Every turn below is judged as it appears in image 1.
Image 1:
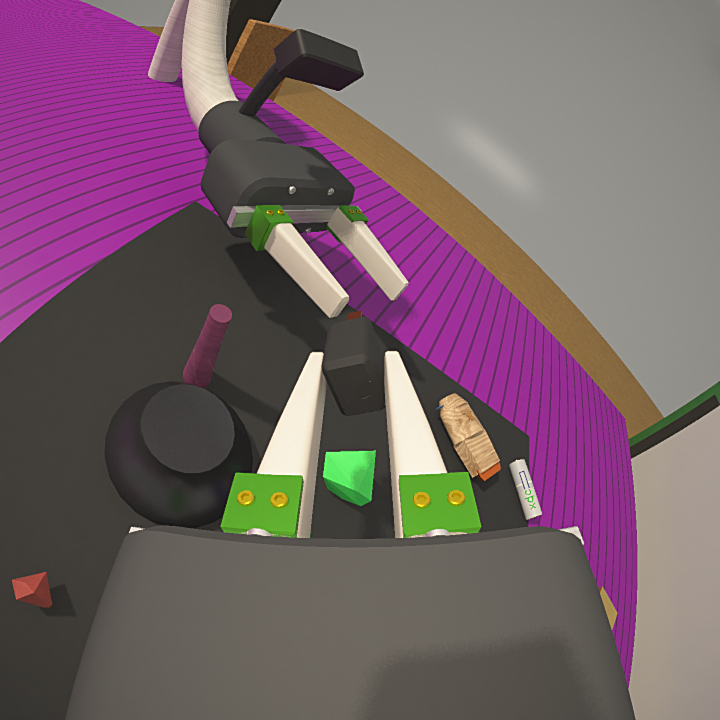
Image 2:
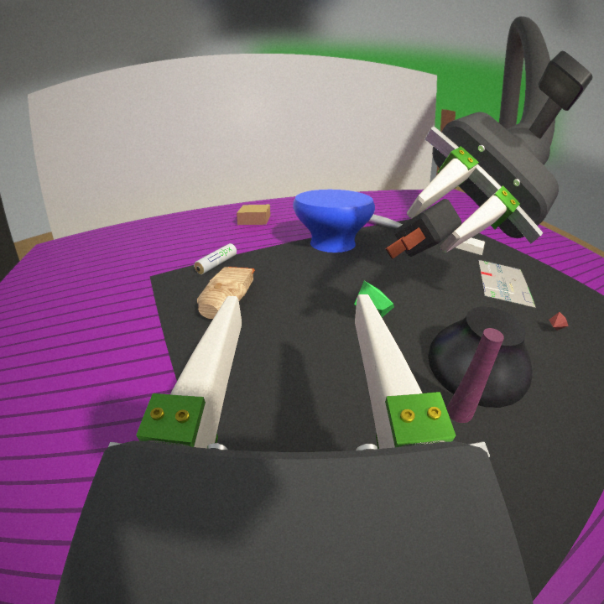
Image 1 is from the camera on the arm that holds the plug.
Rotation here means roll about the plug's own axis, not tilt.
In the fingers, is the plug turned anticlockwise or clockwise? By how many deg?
15.6 deg anticlockwise
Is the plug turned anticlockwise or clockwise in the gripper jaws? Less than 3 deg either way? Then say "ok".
Anticlockwise
